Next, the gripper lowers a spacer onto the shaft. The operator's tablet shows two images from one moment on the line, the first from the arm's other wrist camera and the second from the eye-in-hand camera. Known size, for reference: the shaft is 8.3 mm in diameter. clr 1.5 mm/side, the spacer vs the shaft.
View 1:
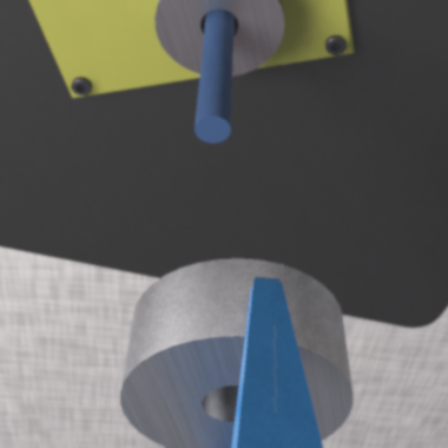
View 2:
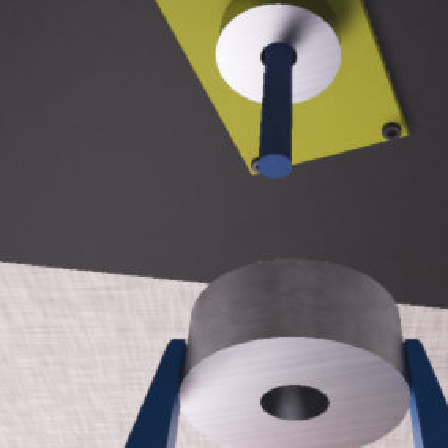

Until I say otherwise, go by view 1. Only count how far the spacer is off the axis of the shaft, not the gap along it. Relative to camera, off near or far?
Far
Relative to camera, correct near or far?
Near
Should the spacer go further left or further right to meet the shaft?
left
